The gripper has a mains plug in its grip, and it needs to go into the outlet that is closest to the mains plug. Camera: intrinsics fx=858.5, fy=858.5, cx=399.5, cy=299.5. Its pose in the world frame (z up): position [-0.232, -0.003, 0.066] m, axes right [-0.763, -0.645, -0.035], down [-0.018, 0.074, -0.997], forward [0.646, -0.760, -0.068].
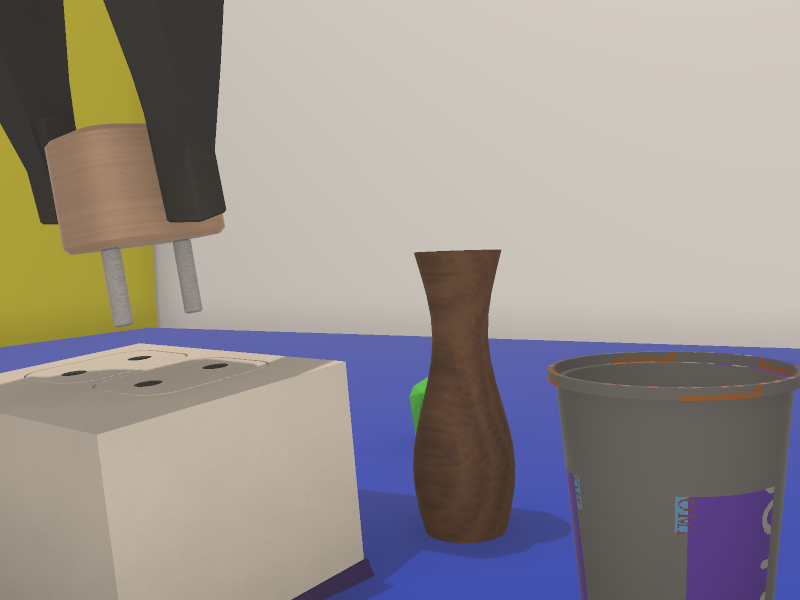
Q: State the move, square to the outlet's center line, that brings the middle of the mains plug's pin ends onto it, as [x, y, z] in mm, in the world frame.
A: [-4.5, -1.4, 0.1]

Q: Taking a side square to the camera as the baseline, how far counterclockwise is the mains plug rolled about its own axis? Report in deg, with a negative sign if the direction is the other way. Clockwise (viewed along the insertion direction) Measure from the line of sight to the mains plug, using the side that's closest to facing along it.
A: +32

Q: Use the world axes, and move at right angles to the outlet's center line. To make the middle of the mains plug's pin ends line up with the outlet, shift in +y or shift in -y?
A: -y

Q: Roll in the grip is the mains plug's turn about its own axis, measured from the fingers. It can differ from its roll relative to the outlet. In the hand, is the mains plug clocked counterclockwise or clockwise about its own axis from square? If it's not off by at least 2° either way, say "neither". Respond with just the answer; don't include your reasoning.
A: clockwise

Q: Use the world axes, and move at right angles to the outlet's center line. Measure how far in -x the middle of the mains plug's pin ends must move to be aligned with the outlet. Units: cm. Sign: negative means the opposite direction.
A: +0.4

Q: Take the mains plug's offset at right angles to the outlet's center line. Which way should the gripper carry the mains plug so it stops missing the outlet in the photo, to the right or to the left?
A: It should carry it to the right.

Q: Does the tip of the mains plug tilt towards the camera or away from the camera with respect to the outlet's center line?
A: towards

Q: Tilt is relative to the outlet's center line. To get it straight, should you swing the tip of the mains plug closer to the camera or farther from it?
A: farther

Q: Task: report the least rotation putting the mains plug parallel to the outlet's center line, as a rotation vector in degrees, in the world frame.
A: [0, -5, 0]

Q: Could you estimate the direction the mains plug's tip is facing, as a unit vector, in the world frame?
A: [-0.09, -0.08, -0.99]

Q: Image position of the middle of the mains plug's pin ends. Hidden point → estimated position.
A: (160, 319)

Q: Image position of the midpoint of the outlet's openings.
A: (182, 374)

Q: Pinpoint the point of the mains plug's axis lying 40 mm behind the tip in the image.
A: (130, 150)

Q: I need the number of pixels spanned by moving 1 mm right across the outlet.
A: 4.4

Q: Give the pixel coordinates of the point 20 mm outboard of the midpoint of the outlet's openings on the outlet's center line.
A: (173, 290)

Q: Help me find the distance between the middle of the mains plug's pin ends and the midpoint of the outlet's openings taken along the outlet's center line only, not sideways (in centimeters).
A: 1.3 cm

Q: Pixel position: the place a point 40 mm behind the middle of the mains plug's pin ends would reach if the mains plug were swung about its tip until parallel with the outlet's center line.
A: (139, 148)

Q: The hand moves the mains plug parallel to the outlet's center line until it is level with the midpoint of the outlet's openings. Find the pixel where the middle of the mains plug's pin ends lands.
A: (166, 374)
